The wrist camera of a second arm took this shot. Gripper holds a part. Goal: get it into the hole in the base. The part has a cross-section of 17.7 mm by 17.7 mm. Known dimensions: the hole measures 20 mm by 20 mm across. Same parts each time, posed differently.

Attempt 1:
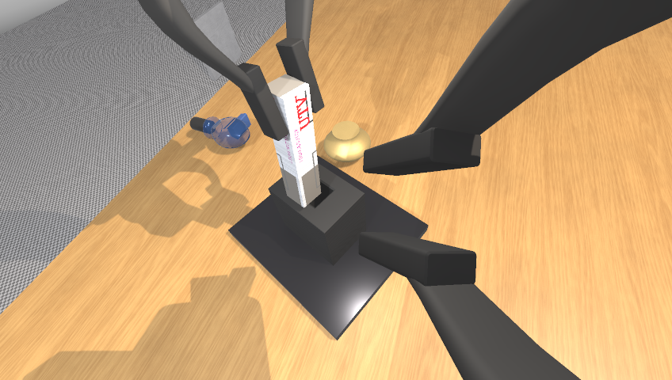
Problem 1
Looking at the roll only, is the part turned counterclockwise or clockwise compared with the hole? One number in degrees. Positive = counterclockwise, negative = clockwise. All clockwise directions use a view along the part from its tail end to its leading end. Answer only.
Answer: 2
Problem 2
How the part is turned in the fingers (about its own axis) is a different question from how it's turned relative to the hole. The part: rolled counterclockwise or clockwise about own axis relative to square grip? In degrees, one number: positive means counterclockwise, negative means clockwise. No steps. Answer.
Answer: 2
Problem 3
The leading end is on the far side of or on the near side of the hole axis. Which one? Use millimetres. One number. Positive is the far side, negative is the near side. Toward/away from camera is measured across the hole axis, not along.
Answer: -4.3
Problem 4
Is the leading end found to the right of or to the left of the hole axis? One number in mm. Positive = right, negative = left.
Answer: -8.3
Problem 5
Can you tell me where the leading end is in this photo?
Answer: (304, 194)
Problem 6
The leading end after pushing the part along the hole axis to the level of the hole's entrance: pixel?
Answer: (305, 198)
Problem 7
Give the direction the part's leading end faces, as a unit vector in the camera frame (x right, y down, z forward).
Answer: [0.04, 0.66, 0.75]

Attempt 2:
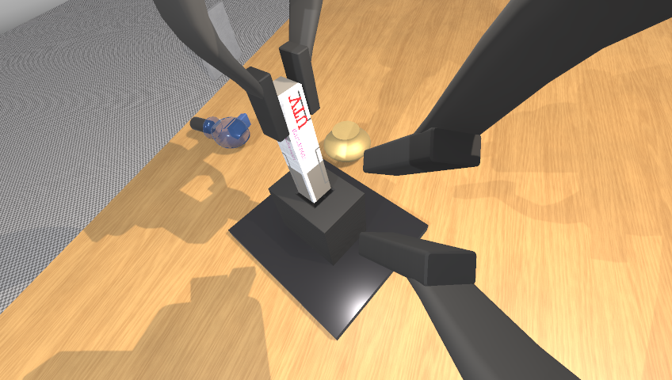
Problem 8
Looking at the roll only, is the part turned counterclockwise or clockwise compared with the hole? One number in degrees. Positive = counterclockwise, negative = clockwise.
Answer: -1
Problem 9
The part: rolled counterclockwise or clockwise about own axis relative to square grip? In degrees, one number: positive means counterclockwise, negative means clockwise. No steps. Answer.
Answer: -5
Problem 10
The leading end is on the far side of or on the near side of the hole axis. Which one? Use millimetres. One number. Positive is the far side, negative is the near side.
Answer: 0.1
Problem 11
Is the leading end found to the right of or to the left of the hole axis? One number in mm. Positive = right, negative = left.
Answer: 0.1
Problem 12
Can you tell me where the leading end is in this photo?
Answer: (314, 190)
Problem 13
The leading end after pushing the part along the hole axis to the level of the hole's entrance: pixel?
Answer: (315, 191)
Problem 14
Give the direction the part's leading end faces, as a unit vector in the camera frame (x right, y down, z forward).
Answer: [0.17, 0.64, 0.75]

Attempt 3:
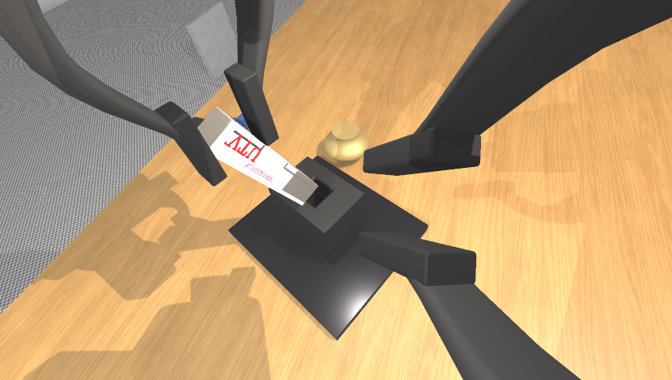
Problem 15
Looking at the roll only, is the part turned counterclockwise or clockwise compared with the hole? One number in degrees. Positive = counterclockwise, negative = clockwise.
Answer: -5
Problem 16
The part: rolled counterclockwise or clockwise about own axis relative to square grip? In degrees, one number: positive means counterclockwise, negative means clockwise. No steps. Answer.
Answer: -5
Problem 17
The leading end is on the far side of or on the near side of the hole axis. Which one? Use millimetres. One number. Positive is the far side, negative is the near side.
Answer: -5.7
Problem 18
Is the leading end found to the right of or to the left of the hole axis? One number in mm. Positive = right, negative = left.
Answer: -8.2
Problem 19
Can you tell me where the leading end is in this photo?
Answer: (302, 188)
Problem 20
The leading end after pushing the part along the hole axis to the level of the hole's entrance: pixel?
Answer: (306, 200)
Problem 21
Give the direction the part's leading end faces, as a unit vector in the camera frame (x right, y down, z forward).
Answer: [0.37, 0.30, 0.88]
